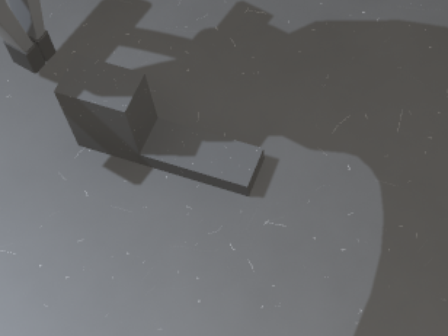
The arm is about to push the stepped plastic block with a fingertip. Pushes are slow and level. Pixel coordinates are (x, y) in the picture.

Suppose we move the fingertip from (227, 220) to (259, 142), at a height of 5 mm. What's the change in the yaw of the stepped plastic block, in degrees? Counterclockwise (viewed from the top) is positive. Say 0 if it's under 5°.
30

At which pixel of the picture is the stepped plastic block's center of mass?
(133, 122)

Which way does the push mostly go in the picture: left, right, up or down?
up
